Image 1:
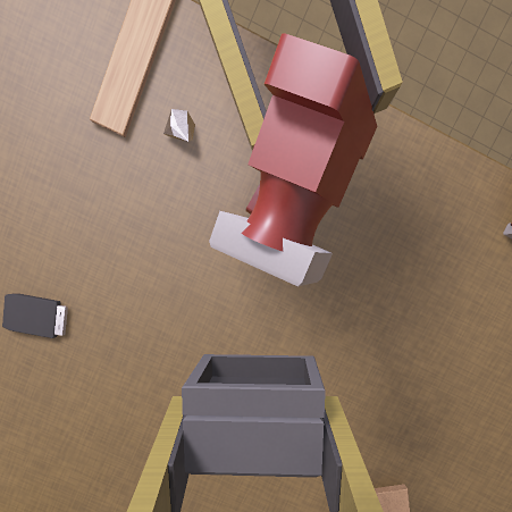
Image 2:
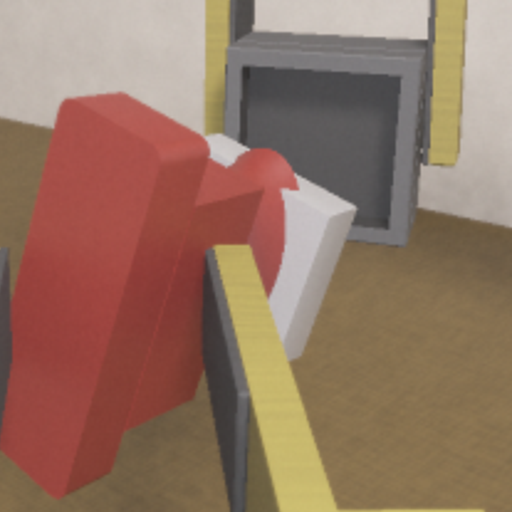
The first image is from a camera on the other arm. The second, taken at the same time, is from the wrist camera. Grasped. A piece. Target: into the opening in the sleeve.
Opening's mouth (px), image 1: (256, 369)
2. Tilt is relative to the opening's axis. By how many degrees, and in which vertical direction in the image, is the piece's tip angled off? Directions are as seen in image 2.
4° down
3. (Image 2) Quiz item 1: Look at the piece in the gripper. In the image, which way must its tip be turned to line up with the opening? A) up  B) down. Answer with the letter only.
A
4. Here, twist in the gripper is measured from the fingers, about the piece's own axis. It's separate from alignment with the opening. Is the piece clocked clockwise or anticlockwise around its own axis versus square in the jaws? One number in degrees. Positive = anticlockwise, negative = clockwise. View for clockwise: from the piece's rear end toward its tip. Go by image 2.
-20
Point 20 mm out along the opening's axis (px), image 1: (256, 296)
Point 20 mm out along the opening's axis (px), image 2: (293, 175)
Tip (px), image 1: (267, 265)
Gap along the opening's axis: 27.5 mm
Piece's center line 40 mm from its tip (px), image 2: (97, 295)
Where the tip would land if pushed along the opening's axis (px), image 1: (266, 361)
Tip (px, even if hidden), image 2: (265, 241)
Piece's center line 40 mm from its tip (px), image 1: (326, 117)
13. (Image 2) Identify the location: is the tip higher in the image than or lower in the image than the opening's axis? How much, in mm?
Lower, 9.3 mm
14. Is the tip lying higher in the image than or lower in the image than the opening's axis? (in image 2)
Lower
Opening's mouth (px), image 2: (315, 147)
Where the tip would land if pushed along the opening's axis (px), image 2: (297, 194)
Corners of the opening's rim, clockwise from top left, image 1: (211, 356), (304, 357), (311, 385), (196, 382)
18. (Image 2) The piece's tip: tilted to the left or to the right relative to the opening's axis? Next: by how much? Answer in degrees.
Right, 21°
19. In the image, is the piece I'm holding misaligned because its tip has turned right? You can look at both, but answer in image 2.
Yes
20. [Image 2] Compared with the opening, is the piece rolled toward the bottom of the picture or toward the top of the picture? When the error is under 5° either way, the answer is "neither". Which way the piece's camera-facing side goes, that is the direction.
Down
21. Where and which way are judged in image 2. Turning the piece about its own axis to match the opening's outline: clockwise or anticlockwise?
Anticlockwise
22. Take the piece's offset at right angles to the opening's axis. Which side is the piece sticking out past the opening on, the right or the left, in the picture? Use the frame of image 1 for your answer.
right
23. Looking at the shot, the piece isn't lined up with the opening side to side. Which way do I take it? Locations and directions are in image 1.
Left
